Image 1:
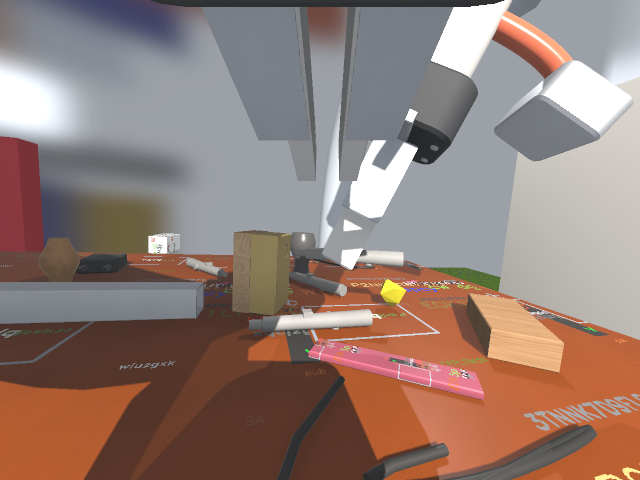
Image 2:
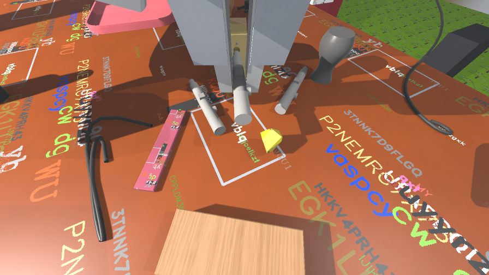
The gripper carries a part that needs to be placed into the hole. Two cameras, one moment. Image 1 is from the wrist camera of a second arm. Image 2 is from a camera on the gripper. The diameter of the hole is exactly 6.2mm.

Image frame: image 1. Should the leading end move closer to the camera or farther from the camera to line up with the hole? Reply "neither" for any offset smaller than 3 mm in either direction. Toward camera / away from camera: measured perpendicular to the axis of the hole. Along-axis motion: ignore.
neither
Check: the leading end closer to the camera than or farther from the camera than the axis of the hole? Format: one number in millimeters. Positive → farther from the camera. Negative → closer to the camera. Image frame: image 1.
-0.6
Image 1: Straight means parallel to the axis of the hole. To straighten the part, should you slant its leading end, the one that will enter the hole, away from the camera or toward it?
away
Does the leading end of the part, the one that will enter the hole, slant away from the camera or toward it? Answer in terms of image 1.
toward
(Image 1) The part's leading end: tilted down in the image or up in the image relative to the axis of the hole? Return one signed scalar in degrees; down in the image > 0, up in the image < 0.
1
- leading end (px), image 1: [296, 252]
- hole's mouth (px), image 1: [286, 252]
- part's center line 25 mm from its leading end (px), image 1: [328, 254]
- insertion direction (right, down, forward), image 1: [-0.98, -0.08, 0.16]
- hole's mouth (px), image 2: [236, 50]
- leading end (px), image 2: [236, 53]
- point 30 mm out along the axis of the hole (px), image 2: [237, 69]
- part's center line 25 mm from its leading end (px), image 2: [238, 69]
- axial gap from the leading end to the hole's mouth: 8.0 mm
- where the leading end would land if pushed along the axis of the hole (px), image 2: [236, 48]
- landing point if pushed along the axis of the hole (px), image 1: [286, 251]
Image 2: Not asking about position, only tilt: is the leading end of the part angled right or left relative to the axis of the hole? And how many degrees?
2° left
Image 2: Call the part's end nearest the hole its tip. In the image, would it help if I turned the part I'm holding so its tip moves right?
Yes
